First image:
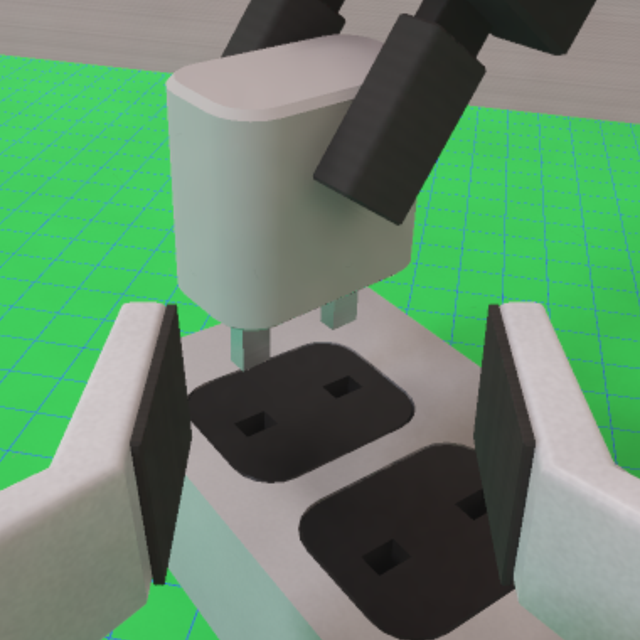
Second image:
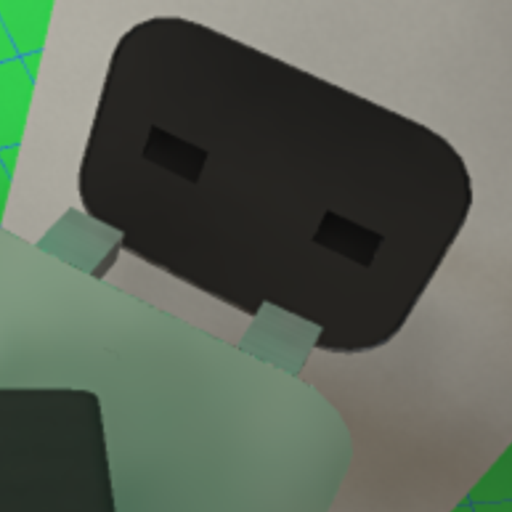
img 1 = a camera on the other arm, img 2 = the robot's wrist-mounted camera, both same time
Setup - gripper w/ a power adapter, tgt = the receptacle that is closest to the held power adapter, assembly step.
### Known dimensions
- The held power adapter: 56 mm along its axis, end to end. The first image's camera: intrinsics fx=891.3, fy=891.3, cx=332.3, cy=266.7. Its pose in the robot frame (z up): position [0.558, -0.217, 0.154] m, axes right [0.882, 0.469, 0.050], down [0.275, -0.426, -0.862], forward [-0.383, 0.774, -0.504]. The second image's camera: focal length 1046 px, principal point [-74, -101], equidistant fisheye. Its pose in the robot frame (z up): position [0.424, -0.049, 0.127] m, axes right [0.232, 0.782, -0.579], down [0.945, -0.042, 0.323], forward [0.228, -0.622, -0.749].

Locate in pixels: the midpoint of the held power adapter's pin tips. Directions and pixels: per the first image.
[296, 341]
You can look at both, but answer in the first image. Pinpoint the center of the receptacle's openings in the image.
[300, 404]
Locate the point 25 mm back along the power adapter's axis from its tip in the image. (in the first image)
[298, 231]
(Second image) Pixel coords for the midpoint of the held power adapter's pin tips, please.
[190, 277]
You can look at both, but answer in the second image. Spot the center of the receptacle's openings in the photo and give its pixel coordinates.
[260, 196]
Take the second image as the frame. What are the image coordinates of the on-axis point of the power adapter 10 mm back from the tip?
[145, 340]
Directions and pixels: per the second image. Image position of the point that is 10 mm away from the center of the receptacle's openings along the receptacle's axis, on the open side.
[227, 249]
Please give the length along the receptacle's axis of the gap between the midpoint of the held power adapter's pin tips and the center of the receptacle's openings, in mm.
16.5
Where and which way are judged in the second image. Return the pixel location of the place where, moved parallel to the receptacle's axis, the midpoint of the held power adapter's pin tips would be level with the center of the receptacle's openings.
[249, 189]
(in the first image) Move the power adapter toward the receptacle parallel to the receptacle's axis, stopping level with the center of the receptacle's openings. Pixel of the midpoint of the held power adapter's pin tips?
[293, 406]
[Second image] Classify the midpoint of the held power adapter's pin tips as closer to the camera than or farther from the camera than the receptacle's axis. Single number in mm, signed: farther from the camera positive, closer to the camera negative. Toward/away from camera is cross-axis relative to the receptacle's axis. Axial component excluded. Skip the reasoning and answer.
-0.1
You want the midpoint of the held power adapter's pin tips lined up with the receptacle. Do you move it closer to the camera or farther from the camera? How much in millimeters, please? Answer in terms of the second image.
0.1 mm farther
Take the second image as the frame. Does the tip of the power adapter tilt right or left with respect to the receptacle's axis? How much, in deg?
1 degree right
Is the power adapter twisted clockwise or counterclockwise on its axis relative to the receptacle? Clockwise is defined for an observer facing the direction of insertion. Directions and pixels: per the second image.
counterclockwise
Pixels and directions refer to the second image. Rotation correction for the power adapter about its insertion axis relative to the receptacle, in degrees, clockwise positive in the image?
+3
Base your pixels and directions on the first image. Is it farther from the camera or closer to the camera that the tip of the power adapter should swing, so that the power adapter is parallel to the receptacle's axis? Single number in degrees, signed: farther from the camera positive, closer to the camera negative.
-1
